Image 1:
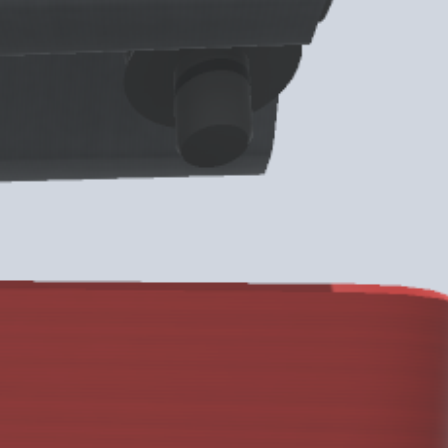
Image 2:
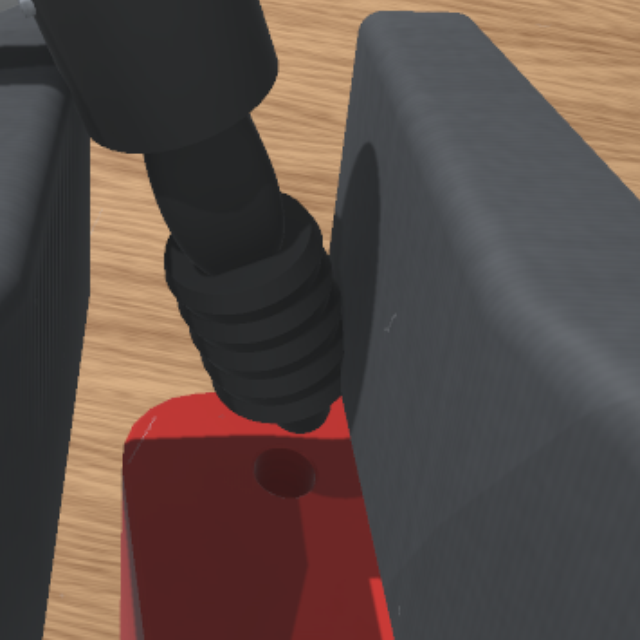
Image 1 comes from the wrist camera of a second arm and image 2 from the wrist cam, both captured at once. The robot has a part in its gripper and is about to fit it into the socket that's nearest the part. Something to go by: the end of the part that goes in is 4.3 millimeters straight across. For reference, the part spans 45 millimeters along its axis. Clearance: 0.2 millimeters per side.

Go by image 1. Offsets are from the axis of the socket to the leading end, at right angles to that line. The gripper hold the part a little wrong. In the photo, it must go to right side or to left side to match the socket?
Right side
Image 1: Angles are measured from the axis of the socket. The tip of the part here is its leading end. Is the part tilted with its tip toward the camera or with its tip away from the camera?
It's tilted 20° with its tip toward the camera.
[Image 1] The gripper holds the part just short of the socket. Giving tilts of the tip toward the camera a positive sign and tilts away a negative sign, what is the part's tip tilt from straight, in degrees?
+20°
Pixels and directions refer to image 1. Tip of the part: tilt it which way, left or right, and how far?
6° to the left
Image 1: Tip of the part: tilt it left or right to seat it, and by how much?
Left by 6°
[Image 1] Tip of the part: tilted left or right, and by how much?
Right by 6°
